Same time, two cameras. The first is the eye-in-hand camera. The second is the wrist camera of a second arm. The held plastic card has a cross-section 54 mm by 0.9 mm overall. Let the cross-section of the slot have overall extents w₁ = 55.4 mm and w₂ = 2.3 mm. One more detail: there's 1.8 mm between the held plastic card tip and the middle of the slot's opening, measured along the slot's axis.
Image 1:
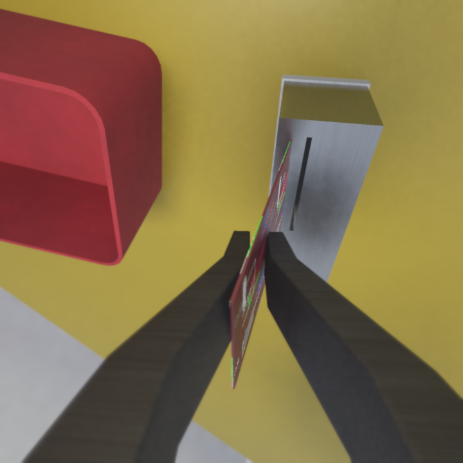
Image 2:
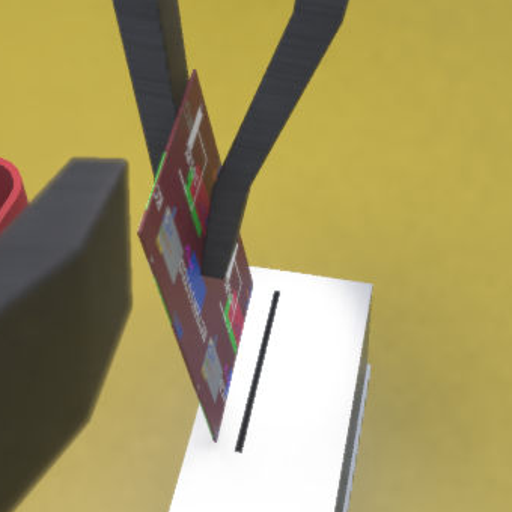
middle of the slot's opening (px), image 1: (299, 189)
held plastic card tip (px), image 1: (284, 190)
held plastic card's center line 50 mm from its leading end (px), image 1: (260, 265)
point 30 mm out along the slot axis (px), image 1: (298, 231)
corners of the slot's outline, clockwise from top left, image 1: (306, 137), (312, 137), (293, 230), (289, 230)
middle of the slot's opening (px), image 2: (258, 366)
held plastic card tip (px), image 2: (235, 359)
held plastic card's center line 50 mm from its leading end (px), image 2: (199, 245)
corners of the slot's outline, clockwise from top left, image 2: (273, 290), (281, 291), (242, 452), (234, 451)
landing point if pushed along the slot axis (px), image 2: (235, 363)
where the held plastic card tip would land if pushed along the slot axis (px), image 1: (285, 188)
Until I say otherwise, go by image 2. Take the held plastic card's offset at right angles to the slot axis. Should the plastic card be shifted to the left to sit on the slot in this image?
No
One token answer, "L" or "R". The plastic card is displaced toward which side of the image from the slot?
L
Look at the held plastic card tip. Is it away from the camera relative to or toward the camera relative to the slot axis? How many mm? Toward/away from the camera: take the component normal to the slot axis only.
away, 1.8 mm
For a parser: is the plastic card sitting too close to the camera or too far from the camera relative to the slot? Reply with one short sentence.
It is too far from the camera.
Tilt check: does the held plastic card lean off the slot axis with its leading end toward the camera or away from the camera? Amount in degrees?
toward, 3°
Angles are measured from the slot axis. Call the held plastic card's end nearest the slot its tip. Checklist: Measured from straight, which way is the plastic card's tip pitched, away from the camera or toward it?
The tip is pitched 3° toward the camera.
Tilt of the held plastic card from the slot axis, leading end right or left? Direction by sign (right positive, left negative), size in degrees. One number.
+7
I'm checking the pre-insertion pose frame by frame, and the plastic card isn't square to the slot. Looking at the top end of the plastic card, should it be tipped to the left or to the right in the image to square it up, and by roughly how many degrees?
To the right, about 7°
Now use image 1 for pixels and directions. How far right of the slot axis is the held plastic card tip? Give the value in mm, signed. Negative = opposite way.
-6.9
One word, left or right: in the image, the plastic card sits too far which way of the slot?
left
